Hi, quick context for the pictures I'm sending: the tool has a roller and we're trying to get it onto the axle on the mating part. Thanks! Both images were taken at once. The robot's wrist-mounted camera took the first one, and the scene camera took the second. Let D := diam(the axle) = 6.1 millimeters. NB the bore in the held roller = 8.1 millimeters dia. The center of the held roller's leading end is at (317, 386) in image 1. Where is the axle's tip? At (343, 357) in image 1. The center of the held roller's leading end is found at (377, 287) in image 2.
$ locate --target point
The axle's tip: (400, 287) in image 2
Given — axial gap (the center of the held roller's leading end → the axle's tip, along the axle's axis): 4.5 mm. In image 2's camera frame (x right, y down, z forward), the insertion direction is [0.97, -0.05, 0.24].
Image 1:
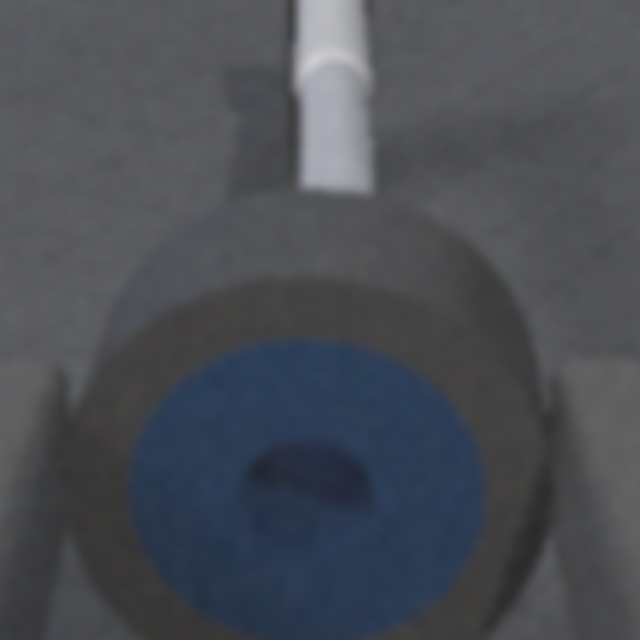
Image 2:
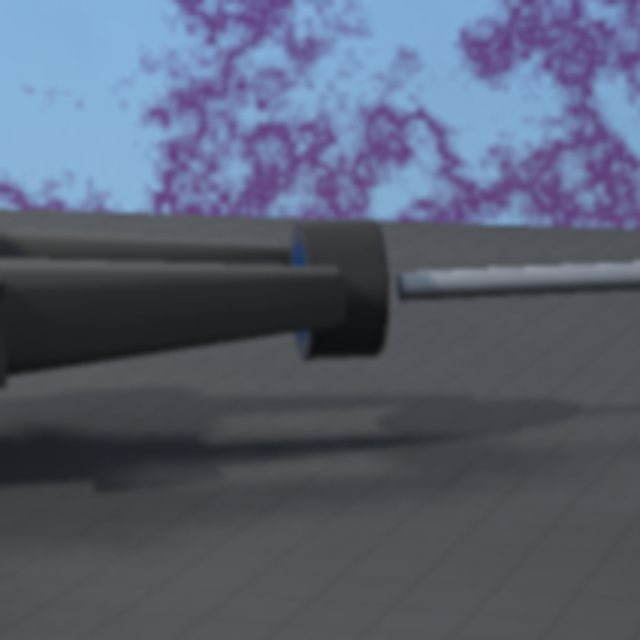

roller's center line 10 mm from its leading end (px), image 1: (311, 450)
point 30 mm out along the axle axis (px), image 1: (351, 561)
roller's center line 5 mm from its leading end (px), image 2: (354, 288)
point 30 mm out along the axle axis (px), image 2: (261, 293)
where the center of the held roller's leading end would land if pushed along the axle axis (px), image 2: (398, 286)
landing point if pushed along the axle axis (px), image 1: (317, 360)
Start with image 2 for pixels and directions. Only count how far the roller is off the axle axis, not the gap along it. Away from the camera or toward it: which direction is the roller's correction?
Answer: Toward the camera.
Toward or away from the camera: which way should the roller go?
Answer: Toward the camera
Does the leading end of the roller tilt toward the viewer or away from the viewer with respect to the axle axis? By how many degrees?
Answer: toward, 2 degrees
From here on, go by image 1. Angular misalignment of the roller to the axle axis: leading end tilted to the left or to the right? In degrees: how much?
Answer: right, 2 degrees
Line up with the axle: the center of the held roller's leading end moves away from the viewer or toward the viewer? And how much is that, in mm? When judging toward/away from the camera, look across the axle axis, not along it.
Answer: toward, 0.2 mm
